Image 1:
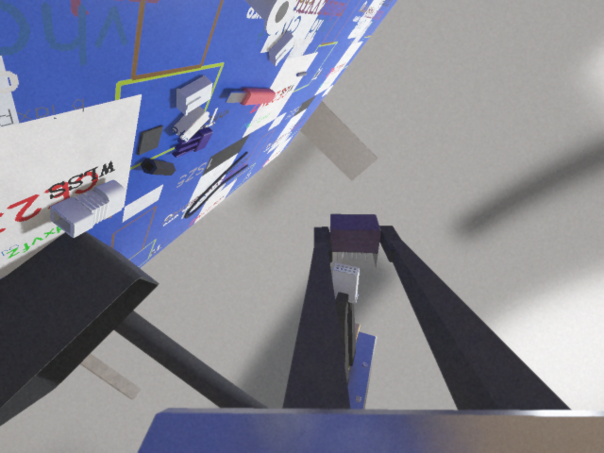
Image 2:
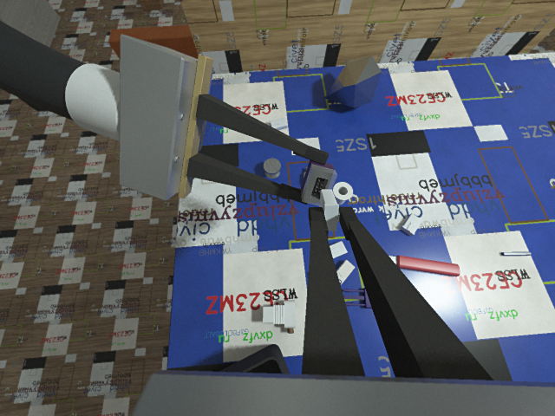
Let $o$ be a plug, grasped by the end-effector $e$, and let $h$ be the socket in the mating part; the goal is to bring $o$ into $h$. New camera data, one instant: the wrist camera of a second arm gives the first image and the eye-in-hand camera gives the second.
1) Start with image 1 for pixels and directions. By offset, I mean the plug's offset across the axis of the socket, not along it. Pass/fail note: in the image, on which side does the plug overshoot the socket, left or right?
Left
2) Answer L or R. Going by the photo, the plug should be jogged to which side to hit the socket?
R
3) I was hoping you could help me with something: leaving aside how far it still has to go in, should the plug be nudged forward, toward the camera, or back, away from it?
forward
